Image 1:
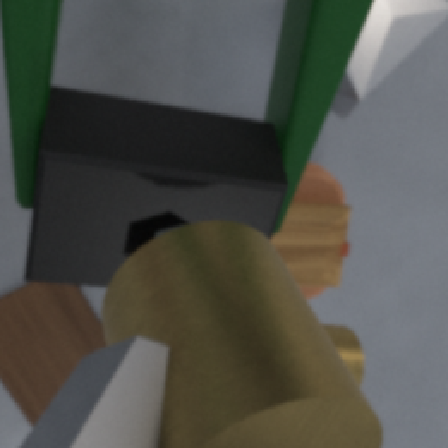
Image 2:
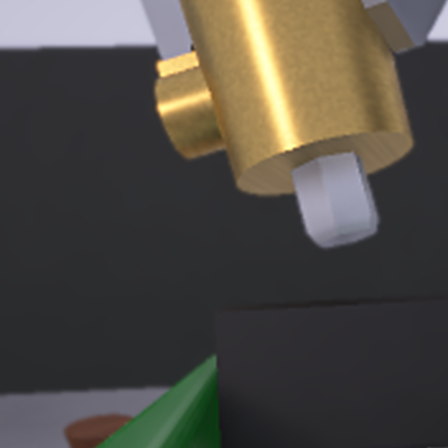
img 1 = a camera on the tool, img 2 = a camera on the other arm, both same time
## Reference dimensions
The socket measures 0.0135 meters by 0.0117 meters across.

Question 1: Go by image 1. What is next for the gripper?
Tilt the grasped part's rear end 12° left, pivoting on its tip. Roll it 12° counterclockwise, as seen from its rear end. Shift the grasped part 2.1 mm left and 7.4 mm away from the camera. Then guide it straight in.
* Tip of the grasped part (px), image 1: (175, 246)
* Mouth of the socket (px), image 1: (162, 242)
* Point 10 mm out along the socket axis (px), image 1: (163, 280)
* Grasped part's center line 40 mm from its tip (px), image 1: (252, 441)
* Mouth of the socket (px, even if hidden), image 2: (354, 310)
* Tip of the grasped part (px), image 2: (347, 238)
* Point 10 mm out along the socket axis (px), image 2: (351, 248)
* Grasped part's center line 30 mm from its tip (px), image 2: (295, 53)
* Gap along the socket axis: 10.2 mm
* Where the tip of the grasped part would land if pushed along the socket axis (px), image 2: (350, 304)
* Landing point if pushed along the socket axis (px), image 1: (173, 209)
